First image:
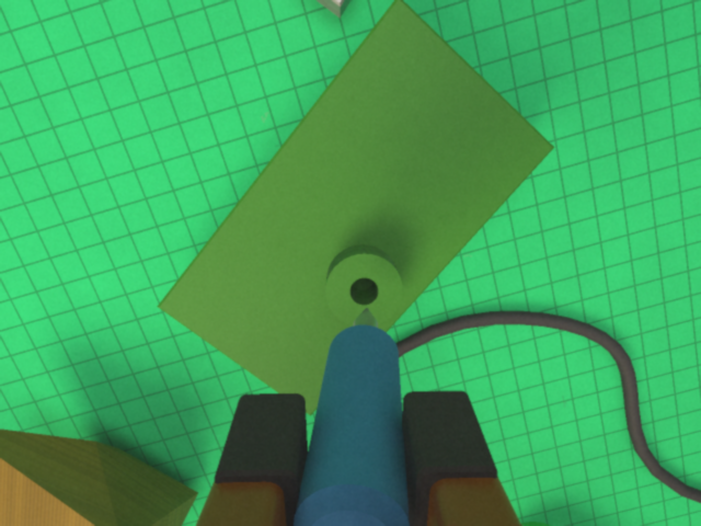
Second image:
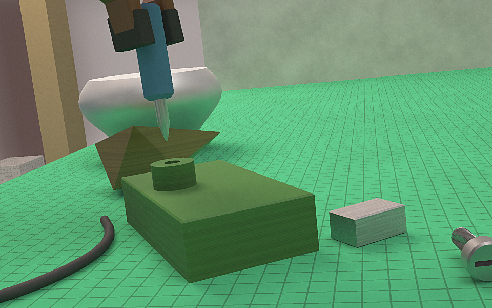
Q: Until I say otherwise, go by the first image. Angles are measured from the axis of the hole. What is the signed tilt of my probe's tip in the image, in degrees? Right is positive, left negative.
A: 6°
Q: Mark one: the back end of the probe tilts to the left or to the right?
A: left
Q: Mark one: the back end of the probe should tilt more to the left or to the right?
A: right
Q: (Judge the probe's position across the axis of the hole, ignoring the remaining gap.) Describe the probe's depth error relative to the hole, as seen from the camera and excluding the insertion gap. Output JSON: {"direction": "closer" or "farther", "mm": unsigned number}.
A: {"direction": "farther", "mm": 1.5}
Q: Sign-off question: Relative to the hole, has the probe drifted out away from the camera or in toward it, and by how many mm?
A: Out away from the camera, 1.5 mm
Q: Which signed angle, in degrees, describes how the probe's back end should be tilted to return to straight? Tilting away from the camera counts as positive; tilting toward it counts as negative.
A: -5°
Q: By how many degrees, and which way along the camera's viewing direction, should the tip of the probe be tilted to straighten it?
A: 5° away from the camera
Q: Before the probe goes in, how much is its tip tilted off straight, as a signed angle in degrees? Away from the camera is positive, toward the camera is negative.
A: -5°
